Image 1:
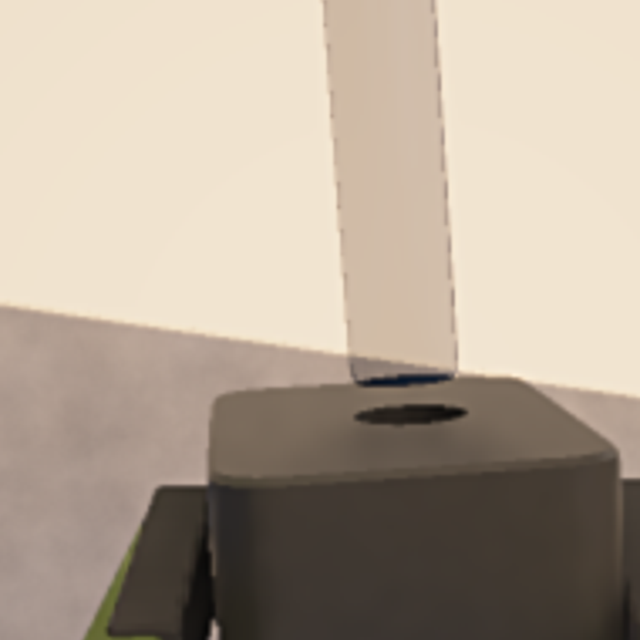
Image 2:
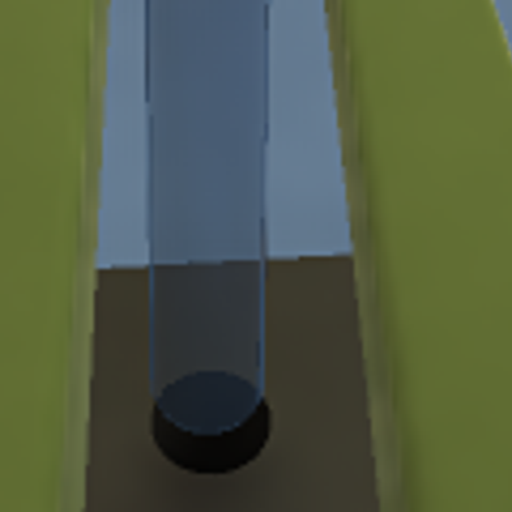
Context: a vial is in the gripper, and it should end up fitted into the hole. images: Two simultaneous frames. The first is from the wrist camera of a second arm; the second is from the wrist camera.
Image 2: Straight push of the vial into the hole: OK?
Yes. It's lined up and straight, so guide it straight in.
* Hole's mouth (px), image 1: (410, 414)
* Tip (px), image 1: (404, 380)
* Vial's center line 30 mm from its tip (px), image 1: (382, 46)
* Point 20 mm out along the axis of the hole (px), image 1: (401, 196)
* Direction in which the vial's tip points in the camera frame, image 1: [0.07, 0.99, 0.14]
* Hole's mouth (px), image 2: (211, 420)
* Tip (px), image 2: (207, 390)
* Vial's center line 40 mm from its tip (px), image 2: (207, 19)
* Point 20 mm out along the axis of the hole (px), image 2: (205, 251)
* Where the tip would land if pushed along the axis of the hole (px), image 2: (208, 416)
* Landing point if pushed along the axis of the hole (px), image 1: (406, 415)

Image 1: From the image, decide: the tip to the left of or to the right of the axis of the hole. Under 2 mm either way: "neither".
neither
